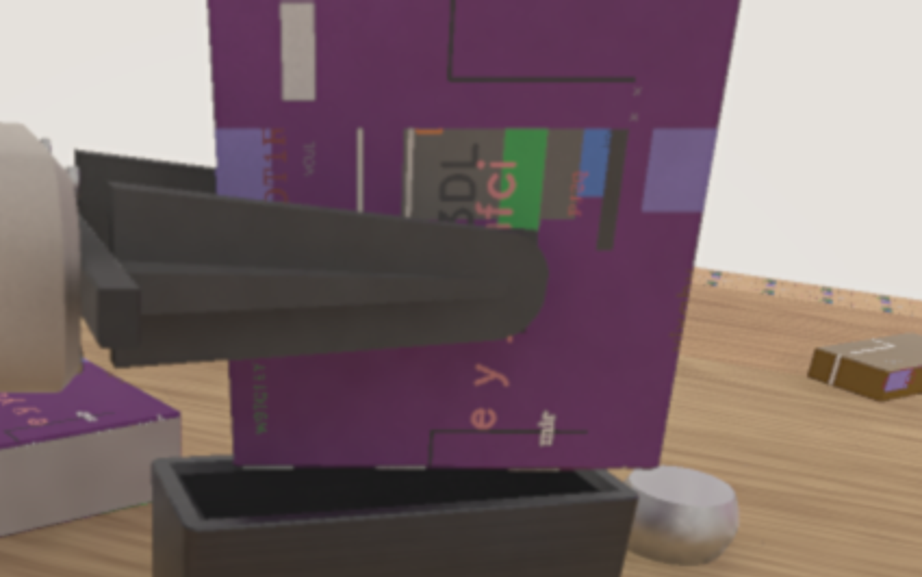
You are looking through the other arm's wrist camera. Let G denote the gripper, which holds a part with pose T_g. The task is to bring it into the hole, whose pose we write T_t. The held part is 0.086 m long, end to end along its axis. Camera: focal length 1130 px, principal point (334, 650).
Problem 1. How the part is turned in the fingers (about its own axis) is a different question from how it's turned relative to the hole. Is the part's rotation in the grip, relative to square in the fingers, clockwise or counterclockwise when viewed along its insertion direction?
Clockwise
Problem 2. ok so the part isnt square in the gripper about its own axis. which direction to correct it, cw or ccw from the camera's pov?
ccw
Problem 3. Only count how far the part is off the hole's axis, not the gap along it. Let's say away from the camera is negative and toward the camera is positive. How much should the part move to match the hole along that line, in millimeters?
+6.9 mm
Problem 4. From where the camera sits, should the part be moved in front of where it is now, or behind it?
in front
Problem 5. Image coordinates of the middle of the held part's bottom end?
(441, 445)
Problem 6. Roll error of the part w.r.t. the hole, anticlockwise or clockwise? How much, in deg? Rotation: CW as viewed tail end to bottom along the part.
Clockwise, 20.0°
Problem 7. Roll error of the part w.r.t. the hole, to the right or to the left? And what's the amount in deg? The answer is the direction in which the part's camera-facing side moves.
Left, 20.0°
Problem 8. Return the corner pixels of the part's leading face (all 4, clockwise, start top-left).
(246, 422), (633, 425), (654, 470), (236, 466)
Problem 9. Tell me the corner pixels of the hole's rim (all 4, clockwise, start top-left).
(179, 465), (553, 445), (609, 488), (208, 515)
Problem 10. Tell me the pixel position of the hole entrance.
(397, 477)
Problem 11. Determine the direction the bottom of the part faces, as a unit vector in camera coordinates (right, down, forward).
[0.00, 0.82, 0.57]
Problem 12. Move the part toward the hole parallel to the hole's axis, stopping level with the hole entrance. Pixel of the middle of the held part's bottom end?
(438, 469)
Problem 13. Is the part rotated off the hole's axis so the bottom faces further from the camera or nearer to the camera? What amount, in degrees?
Further, 4.4°
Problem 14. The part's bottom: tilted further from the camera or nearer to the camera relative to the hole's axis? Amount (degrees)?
Further, 4.4°
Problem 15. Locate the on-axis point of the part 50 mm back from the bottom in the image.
(456, 190)
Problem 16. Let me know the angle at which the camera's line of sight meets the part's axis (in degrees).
65.6°
